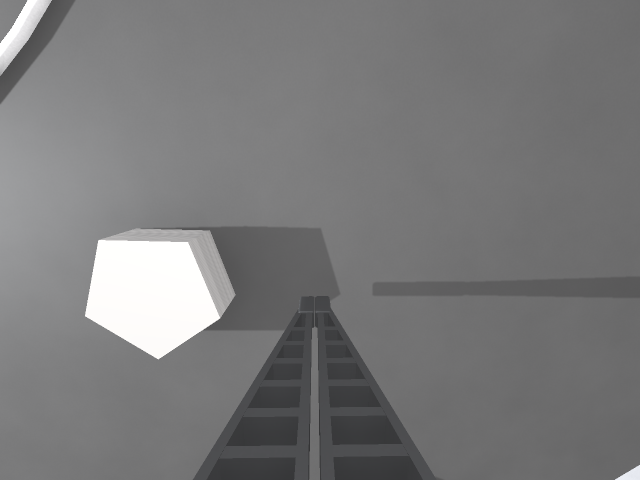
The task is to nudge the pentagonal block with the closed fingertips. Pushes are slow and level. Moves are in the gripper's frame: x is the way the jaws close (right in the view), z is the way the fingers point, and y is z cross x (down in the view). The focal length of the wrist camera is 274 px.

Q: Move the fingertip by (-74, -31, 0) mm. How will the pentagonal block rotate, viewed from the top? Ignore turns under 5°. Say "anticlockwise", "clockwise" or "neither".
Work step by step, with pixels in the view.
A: The push goes from (314, 303) to (158, 244).
In the view, it goes mostly left.
The center of mass is at (165, 286). Projected to the push's height, it's at (160, 289).
The push's line passes above the center of mass.
Pushing left, above the center of mass, turns it counterclockwise.
Answer: anticlockwise

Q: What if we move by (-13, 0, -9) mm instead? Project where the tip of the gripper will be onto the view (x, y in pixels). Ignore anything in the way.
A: (287, 312)

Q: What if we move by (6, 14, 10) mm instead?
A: (326, 317)

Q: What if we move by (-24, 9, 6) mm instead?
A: (268, 314)
